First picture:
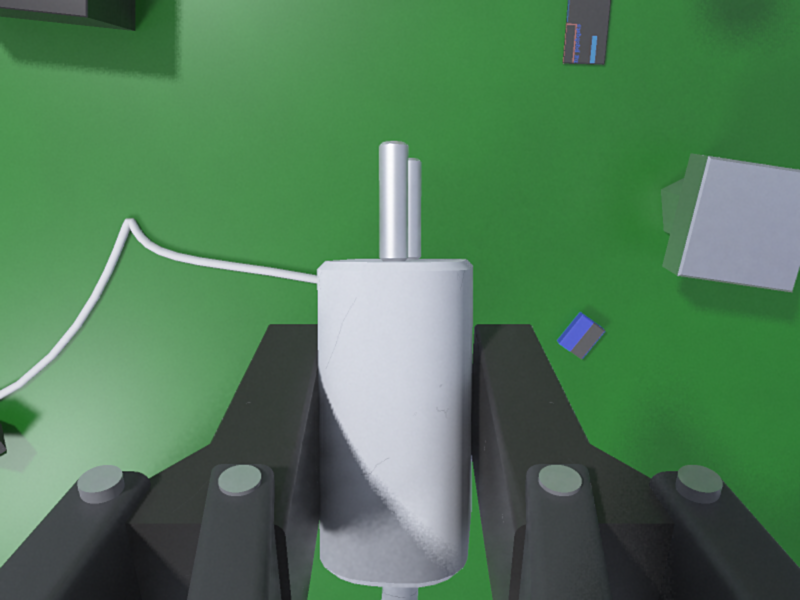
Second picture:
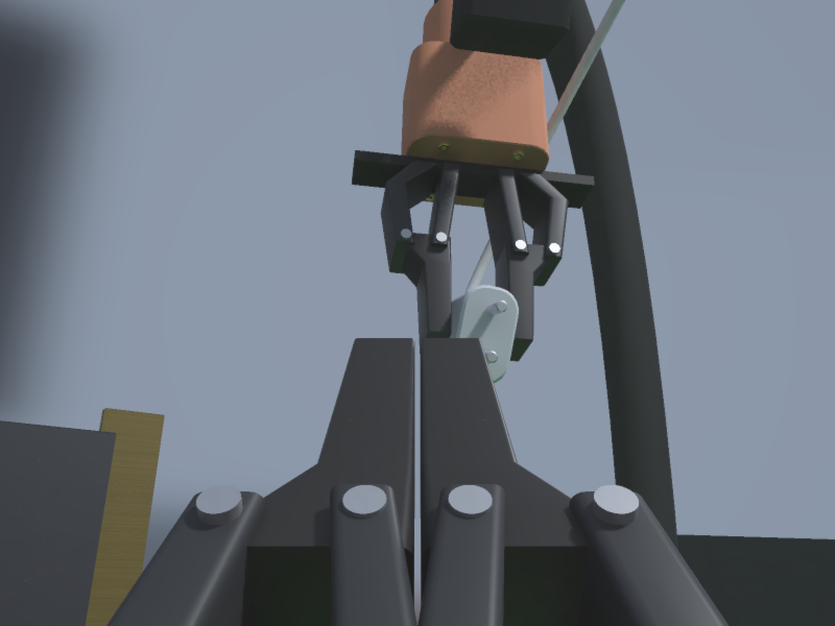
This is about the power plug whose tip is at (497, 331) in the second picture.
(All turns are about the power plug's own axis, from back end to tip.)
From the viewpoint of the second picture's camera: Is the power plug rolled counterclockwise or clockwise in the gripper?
Clockwise

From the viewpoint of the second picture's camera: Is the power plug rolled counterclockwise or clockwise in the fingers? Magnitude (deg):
Clockwise, 7 deg

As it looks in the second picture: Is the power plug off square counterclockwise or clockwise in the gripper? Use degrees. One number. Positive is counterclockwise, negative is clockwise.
-7

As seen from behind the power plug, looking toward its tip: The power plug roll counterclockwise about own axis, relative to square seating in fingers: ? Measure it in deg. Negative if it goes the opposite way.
7
